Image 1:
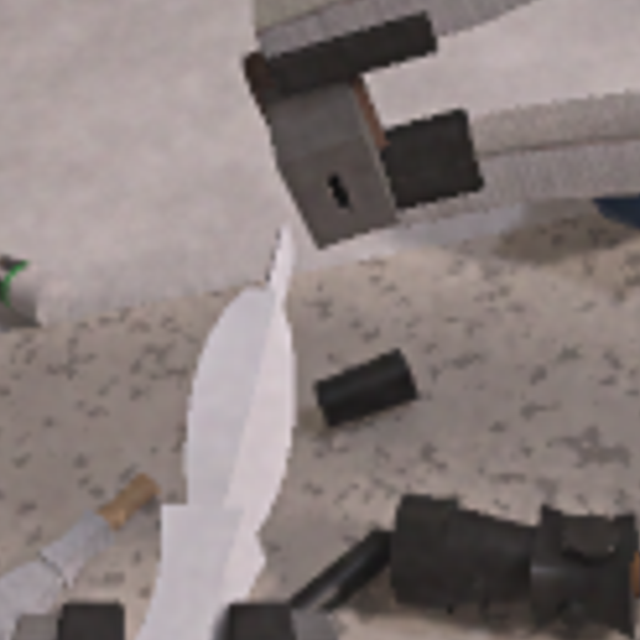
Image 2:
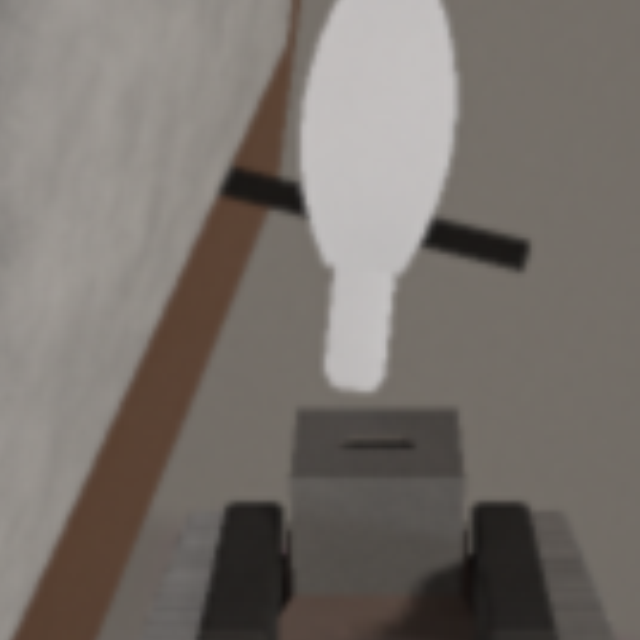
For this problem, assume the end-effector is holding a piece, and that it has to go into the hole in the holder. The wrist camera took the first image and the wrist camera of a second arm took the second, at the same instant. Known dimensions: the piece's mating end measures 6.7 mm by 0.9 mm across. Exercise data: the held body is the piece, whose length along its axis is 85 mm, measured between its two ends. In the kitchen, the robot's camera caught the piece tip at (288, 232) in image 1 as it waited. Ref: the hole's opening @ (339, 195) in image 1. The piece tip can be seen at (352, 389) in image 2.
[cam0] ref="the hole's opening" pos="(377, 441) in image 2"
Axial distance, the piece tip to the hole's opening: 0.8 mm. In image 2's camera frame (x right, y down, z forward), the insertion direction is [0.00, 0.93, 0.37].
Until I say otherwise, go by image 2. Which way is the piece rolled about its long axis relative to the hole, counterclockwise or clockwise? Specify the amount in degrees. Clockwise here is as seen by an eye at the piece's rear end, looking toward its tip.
clockwise, 7°
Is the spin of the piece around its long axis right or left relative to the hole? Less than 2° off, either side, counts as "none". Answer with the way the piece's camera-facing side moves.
left
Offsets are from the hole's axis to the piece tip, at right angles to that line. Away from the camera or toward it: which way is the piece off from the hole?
away
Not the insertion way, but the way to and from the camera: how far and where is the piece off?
8.4 mm too far from the camera
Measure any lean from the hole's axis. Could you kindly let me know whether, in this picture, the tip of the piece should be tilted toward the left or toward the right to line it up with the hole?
The tip should be tilted toward the right.
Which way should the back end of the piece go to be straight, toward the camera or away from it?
Toward the camera, by 17°.
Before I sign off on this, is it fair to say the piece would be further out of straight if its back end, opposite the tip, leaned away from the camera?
Yes
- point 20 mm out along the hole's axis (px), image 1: (368, 308)
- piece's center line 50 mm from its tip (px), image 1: (206, 563)
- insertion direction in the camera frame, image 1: [-0.10, -0.67, 0.73]
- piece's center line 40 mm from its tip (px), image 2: (389, 33)
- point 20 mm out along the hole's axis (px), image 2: (377, 274)
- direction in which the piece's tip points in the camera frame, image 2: [-0.10, 0.99, 0.07]
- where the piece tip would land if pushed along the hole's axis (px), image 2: (352, 395)
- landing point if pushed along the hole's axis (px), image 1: (287, 228)
